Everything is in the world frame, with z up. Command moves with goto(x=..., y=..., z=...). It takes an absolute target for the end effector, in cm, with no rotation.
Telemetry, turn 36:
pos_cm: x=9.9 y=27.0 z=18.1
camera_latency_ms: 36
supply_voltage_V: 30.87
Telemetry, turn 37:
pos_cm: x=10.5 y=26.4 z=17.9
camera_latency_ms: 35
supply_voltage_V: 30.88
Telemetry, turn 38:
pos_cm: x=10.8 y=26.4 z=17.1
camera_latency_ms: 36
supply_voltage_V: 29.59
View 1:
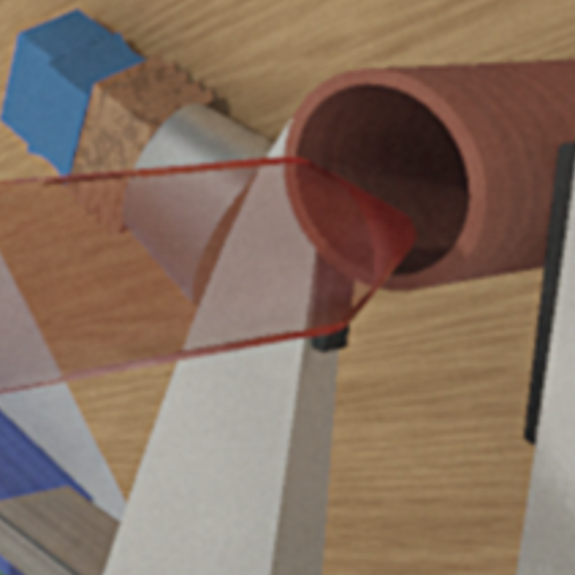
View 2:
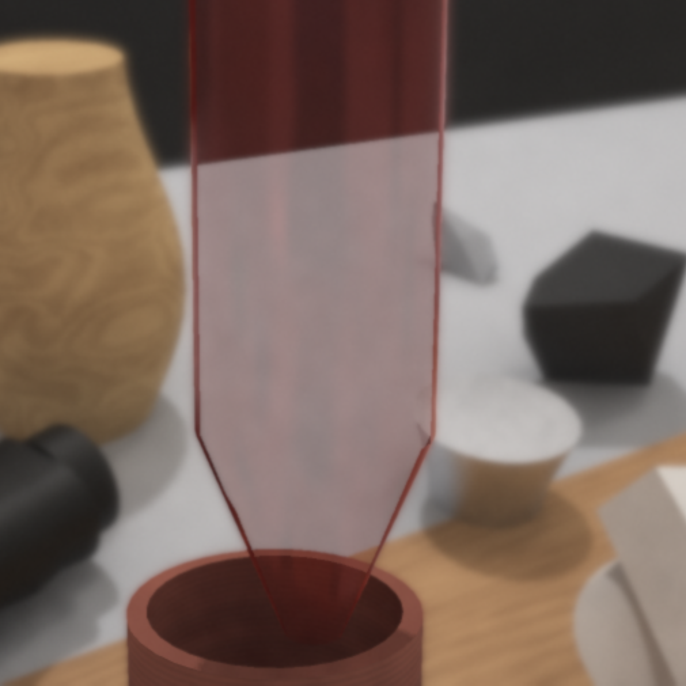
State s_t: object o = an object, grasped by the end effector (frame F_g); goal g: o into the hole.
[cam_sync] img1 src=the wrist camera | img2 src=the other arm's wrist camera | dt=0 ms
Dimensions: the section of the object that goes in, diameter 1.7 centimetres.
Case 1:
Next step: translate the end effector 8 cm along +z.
goto(x=10.8, y=26.4, z=25.1)

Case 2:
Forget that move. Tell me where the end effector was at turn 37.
x=10.5 y=26.4 z=17.9
